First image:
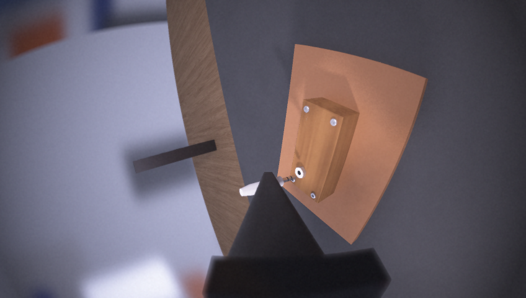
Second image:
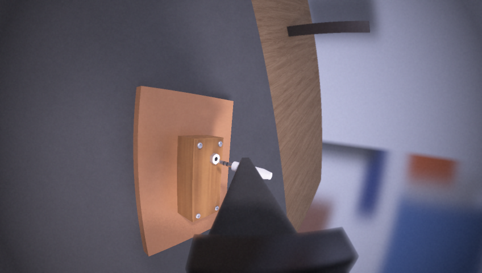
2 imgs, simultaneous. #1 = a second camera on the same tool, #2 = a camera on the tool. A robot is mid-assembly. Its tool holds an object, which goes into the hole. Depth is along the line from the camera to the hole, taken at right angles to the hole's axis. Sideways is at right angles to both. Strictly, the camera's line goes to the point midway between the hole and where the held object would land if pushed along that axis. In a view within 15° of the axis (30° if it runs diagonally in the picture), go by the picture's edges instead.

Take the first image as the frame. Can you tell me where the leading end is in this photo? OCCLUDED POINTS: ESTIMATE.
[295, 176]
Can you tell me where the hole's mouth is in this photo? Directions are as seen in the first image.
[299, 172]
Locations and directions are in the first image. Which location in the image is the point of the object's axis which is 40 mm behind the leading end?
[249, 190]
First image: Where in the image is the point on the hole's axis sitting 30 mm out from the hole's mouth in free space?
[269, 185]
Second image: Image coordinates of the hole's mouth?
[216, 159]
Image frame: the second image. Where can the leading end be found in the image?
[220, 162]
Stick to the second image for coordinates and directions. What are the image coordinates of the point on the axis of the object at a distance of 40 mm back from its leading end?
[263, 174]
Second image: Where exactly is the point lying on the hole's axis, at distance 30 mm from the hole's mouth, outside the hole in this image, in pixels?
[244, 166]
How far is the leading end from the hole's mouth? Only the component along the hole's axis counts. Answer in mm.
7.2 mm
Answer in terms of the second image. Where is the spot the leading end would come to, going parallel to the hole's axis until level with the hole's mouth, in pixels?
[213, 160]
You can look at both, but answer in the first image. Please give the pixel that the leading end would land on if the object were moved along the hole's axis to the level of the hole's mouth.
[301, 173]
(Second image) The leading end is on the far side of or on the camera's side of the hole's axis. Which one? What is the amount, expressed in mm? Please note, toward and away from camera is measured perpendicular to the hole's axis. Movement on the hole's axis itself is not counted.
Camera's side, 2.4 mm
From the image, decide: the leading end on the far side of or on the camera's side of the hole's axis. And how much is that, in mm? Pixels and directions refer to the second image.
Camera's side, 2.4 mm
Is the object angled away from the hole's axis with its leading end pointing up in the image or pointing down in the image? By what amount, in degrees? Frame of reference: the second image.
Up, 1°
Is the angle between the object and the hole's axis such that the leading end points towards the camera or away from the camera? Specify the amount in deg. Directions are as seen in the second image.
Towards, 6°
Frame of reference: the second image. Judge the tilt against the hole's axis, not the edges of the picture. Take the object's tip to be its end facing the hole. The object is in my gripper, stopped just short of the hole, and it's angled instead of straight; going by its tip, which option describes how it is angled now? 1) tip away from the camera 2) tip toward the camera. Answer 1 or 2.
2
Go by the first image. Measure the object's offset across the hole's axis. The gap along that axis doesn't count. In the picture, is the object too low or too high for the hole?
It's too low in the picture.
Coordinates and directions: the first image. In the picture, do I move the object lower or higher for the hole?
Move it higher in the picture.
